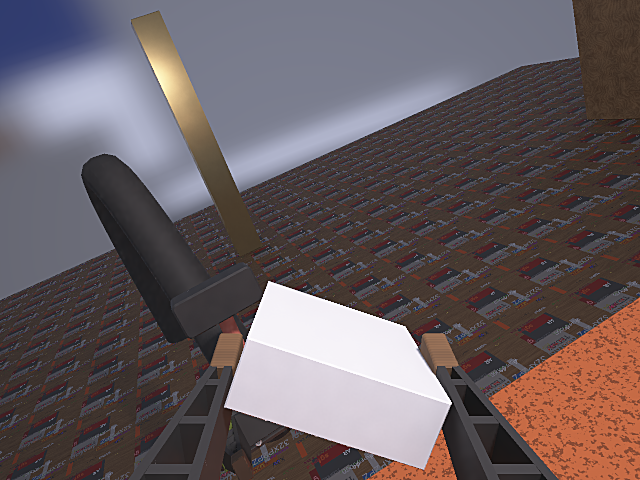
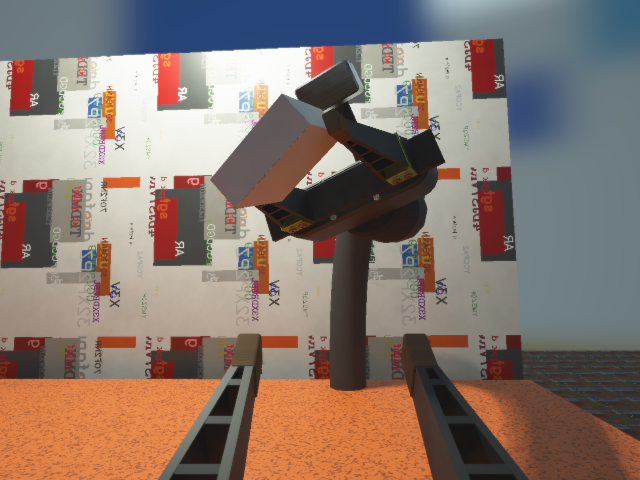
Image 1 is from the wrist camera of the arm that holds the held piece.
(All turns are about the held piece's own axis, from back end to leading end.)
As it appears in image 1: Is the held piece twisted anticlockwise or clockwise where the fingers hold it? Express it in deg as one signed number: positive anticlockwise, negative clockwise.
-19
